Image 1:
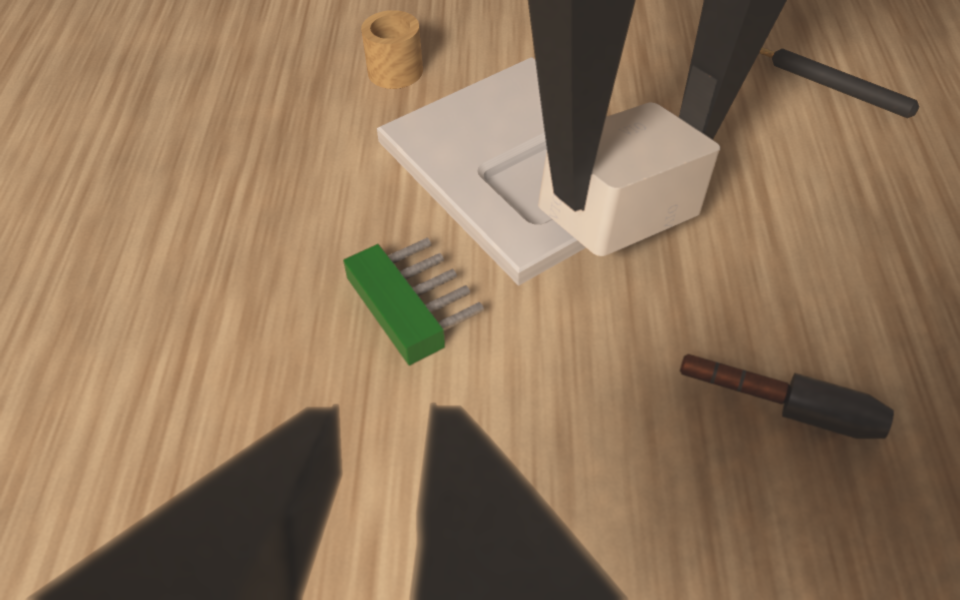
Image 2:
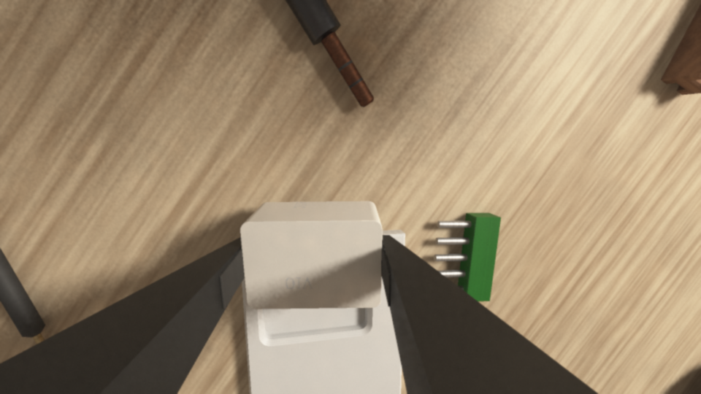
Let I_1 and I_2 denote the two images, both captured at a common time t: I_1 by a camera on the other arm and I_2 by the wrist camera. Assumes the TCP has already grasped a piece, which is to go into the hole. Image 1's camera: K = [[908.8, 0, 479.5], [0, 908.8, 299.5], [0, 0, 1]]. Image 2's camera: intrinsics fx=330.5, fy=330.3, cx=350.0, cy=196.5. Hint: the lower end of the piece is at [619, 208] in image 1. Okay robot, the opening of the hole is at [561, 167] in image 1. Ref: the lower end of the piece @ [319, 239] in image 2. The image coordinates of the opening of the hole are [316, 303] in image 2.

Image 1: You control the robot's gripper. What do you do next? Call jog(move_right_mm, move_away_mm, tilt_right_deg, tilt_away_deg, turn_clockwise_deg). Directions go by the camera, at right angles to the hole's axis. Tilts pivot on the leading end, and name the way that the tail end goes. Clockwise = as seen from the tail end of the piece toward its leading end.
jog(-20.4, 23.3, -5, -9, 1)

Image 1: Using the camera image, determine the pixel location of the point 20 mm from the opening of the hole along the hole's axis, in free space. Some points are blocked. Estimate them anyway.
[563, 121]

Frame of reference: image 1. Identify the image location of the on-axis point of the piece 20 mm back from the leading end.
[631, 155]

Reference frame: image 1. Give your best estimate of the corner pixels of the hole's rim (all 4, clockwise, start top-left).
[479, 169], [583, 117], [642, 165], [535, 223]

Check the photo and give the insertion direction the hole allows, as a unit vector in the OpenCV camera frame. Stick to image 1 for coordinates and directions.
[0.03, 0.63, 0.77]

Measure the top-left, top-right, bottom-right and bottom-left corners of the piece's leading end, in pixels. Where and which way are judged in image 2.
[259, 202], [375, 200], [375, 274], [265, 275]

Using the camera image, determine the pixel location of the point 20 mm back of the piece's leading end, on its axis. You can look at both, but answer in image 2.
[314, 260]

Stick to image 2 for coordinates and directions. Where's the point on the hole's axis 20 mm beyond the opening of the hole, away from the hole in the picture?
[321, 330]

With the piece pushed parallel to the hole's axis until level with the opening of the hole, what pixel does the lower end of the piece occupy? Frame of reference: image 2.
[317, 235]

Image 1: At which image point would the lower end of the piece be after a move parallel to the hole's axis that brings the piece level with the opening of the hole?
[618, 221]

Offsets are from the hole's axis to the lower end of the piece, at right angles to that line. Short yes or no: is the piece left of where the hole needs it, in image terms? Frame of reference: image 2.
No

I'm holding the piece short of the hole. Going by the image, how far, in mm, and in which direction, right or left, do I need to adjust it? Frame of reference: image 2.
6.5 mm, left
